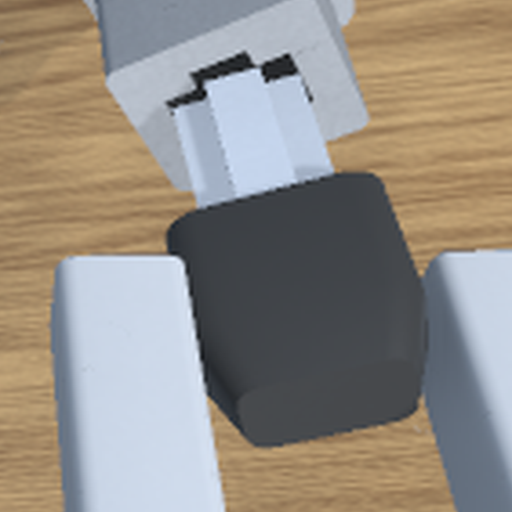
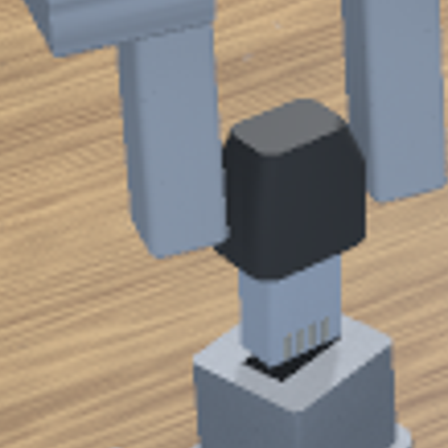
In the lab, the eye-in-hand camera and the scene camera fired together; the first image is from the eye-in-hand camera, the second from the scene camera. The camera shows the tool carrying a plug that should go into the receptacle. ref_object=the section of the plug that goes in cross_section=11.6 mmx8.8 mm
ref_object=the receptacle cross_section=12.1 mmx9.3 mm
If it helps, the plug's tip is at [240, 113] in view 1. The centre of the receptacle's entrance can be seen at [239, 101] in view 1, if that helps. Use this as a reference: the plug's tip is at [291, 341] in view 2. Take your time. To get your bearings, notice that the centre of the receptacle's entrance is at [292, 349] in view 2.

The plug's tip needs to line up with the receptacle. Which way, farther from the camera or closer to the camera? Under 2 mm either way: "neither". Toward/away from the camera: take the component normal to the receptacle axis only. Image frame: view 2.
neither

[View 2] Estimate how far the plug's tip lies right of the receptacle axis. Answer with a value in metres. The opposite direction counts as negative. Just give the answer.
-0.0001

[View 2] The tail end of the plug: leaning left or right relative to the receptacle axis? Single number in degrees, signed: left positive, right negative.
-2

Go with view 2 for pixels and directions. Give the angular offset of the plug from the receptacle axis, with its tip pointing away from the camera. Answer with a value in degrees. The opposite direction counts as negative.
-1

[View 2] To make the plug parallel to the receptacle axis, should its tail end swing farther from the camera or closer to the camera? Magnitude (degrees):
Closer, 1 degree

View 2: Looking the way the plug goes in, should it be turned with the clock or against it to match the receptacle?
Against it

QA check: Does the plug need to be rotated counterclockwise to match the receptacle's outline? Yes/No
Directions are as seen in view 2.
Yes
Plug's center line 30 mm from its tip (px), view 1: [320, 378]
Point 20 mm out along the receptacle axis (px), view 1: [276, 266]
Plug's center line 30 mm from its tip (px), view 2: [288, 143]
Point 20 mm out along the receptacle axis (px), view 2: [284, 222]
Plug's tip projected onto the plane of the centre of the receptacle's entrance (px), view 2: [291, 350]
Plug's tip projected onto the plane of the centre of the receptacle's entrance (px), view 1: [237, 102]
